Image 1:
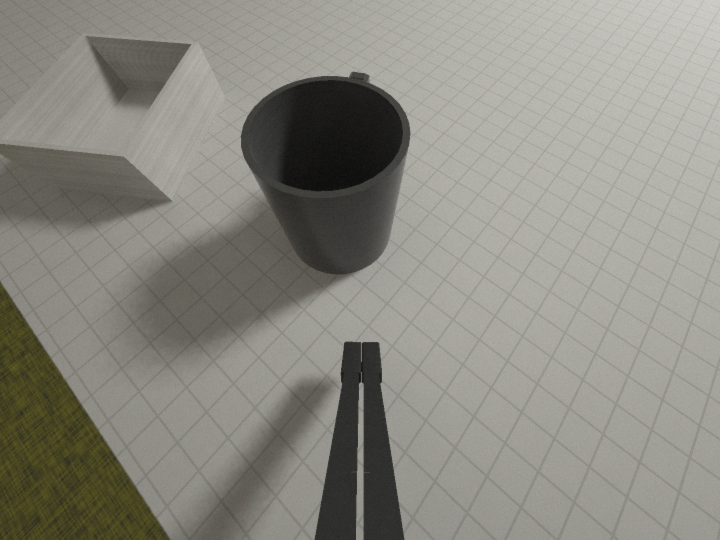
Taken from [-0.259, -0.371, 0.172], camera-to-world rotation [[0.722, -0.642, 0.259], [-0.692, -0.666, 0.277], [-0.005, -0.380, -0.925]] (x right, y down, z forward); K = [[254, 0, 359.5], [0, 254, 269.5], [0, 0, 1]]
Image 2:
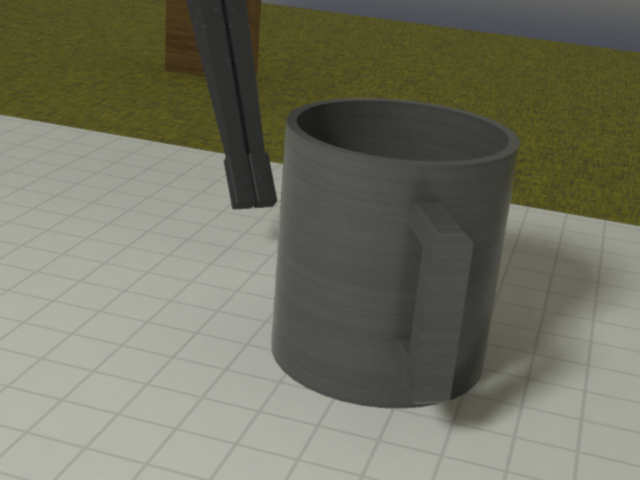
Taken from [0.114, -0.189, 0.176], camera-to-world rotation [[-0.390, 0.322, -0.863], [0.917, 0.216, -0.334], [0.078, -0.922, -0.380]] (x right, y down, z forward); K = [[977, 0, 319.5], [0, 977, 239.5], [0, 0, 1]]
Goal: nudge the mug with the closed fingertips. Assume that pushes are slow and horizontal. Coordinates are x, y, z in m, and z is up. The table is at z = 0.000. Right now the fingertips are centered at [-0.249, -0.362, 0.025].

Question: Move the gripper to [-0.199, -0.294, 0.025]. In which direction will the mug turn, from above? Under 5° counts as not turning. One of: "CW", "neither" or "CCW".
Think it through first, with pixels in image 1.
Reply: The push goes from [361, 347] to [346, 219].
In image 1, it goes mostly up.
The center of mass is at [338, 190]. Projected to the push's height, it's at [339, 201].
The push's line passes through the center of mass.
Pushing up, through the center of mass, slides it with almost no turn.
Answer: neither

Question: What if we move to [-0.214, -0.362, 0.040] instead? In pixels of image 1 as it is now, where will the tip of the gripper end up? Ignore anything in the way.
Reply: [408, 297]

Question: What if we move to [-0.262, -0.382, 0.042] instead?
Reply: [372, 397]

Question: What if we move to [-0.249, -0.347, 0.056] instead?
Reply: [339, 316]
